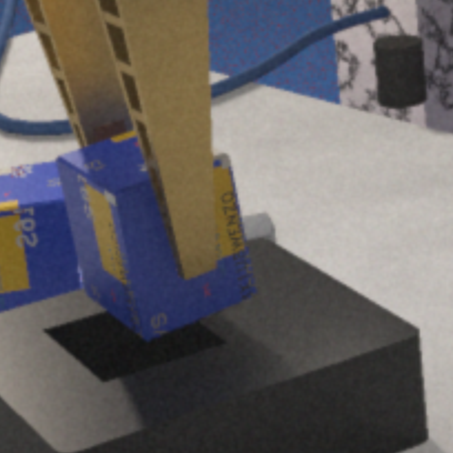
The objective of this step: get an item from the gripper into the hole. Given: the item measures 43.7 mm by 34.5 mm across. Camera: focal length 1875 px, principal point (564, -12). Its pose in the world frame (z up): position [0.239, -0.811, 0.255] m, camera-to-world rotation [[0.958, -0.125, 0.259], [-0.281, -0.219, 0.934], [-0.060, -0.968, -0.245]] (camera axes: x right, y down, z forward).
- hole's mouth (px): (133, 336)
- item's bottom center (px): (170, 298)
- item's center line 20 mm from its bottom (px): (157, 235)
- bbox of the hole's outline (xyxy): [41, 294, 227, 382]
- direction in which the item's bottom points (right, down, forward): [0.13, 0.95, 0.28]
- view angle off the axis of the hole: 67°
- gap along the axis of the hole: 8.6 mm
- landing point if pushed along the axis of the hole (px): (174, 325)
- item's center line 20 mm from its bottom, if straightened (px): (163, 233)
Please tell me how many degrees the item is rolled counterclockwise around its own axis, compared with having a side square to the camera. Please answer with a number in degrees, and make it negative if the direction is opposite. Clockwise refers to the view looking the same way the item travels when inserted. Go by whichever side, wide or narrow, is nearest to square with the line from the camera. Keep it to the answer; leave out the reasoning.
20
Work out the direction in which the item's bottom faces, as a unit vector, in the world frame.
[0.08, 0.02, -1.00]
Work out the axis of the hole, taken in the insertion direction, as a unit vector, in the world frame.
[0.00, 0.00, -1.00]
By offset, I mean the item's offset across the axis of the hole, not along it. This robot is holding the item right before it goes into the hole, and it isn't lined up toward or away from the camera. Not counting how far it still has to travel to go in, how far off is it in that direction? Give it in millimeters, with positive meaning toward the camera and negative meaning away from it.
-3.1 mm
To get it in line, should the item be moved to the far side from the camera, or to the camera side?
To the camera side, 3.1 mm.
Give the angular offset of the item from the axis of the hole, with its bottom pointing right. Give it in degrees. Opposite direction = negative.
5
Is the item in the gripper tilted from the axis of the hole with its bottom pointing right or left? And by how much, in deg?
5° right
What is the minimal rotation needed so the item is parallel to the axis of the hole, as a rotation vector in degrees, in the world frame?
[-1, 5, 0]
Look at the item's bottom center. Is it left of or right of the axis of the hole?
right
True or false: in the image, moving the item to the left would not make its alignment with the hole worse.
True
